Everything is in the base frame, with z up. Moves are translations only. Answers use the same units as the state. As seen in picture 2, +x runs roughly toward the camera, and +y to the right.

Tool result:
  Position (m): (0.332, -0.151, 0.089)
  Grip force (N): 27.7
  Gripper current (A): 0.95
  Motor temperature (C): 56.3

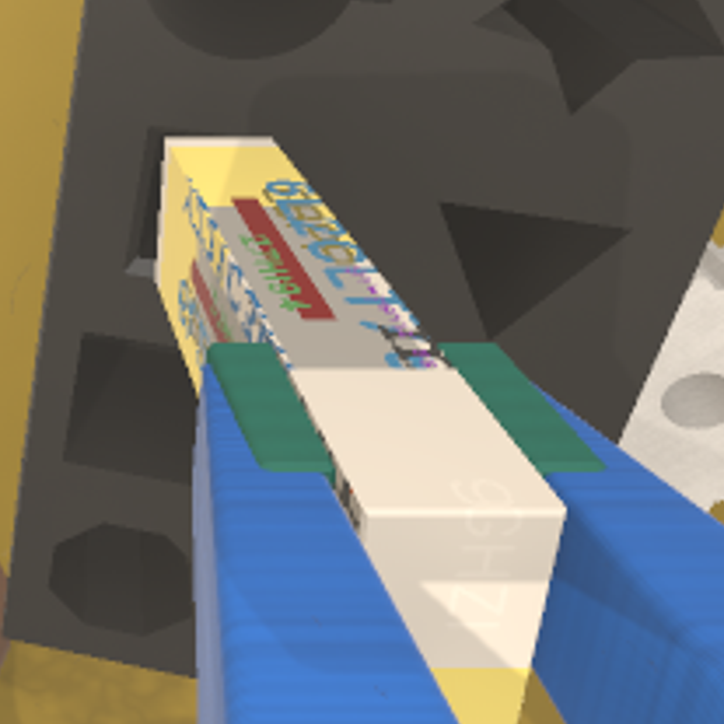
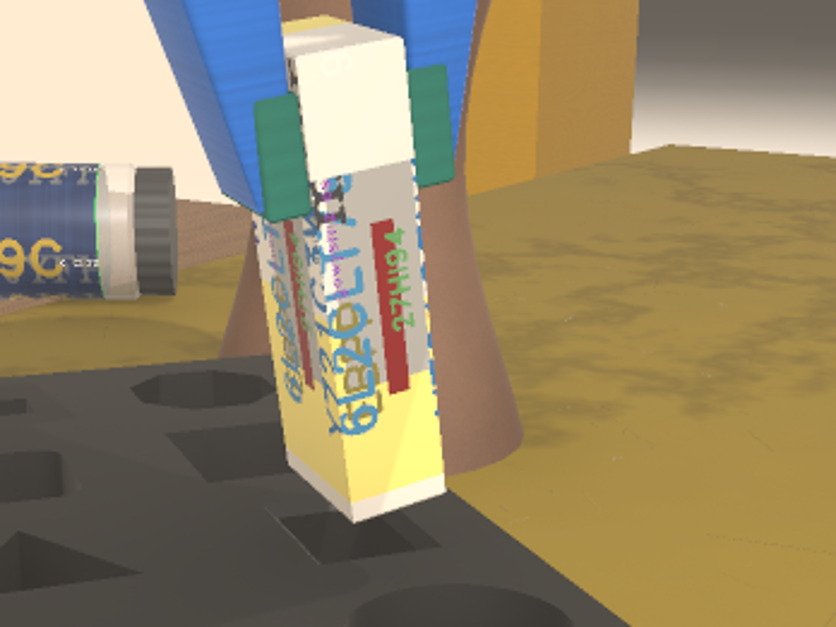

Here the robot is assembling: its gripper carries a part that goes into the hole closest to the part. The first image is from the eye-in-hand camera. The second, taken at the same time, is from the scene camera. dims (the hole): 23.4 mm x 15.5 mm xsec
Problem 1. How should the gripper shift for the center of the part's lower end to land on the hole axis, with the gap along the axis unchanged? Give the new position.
(0.326, -0.154, 0.089)
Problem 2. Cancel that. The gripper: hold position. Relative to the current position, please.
(0.000, 0.000, 0.000)
